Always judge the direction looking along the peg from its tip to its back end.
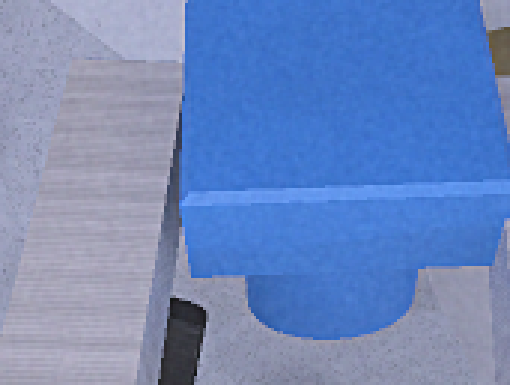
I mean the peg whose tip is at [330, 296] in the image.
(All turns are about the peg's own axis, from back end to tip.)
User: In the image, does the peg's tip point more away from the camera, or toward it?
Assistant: away
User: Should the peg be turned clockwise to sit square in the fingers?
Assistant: no
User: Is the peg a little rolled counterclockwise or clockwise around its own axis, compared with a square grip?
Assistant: clockwise
